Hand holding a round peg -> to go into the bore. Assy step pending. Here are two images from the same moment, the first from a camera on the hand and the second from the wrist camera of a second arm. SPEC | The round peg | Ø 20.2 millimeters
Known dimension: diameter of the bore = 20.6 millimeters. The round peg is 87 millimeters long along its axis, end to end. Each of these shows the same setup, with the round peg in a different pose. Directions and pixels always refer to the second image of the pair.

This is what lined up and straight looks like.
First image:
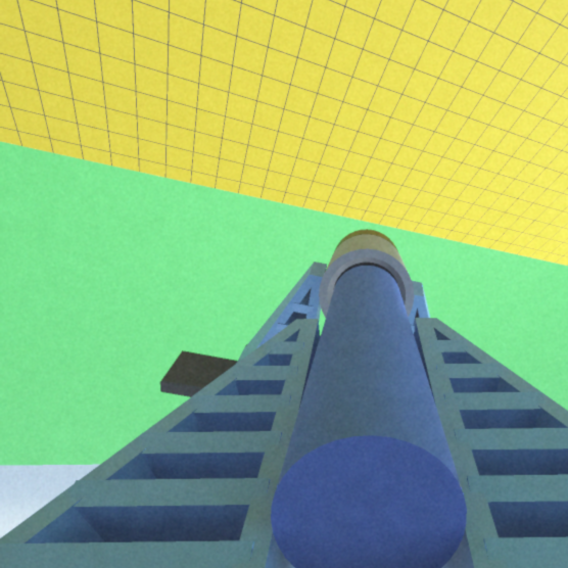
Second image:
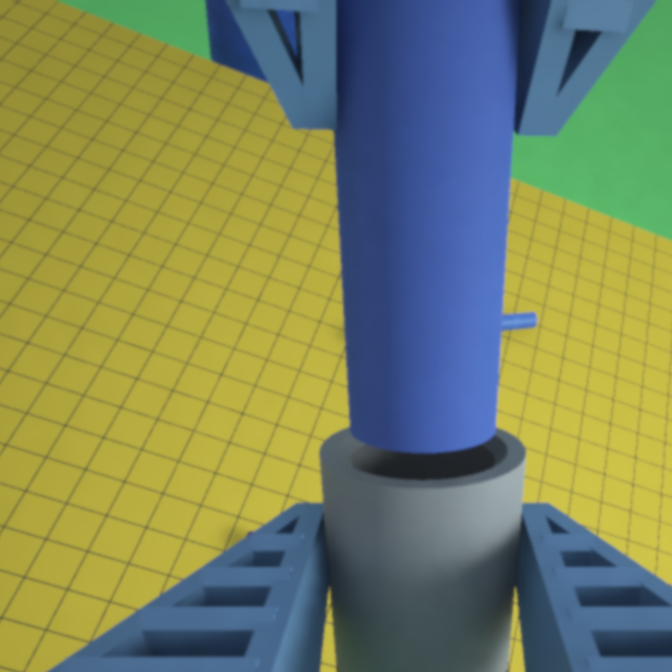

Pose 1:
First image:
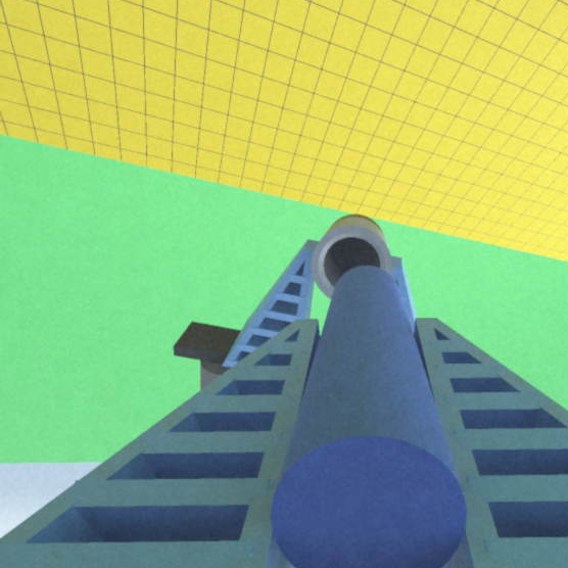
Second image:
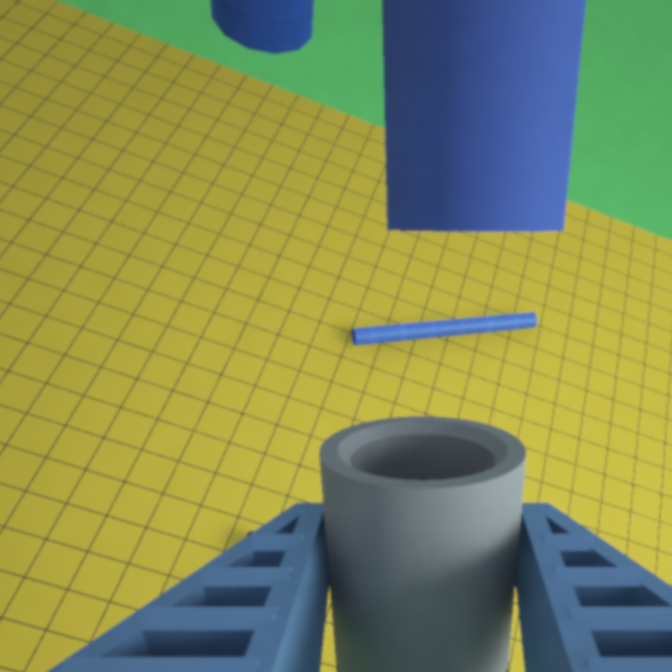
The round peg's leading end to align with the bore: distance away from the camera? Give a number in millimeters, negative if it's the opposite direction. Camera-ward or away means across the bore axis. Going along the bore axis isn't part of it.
3.1
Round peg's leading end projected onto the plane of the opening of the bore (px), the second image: (466, 455)
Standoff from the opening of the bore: 27.7 mm
